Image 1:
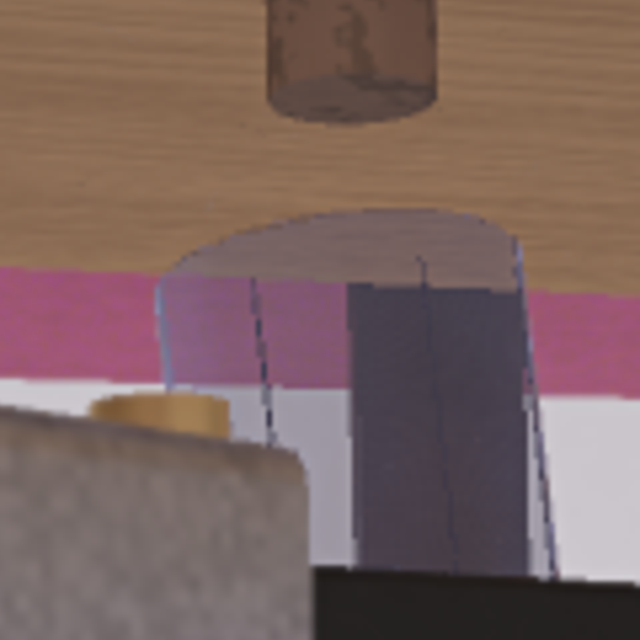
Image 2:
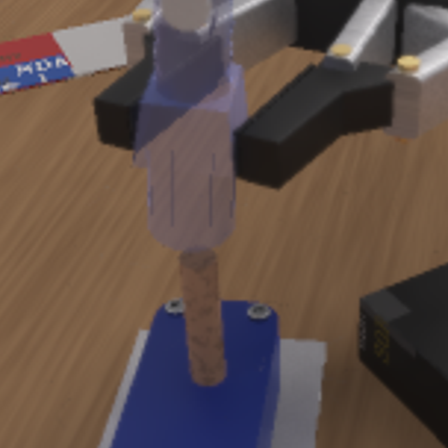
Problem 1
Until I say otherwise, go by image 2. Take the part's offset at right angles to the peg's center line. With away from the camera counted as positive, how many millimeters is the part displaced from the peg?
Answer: 1.1 mm

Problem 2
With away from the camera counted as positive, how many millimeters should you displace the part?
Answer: -1.1 mm

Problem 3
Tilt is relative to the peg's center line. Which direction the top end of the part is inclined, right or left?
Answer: It is inclined to the right.

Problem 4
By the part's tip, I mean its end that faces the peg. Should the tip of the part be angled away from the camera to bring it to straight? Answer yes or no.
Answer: no

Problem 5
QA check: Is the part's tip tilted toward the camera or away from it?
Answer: The tip is tilted 5° away from the camera.

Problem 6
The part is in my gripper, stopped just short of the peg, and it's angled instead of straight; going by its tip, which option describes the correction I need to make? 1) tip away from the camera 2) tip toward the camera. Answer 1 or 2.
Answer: 2
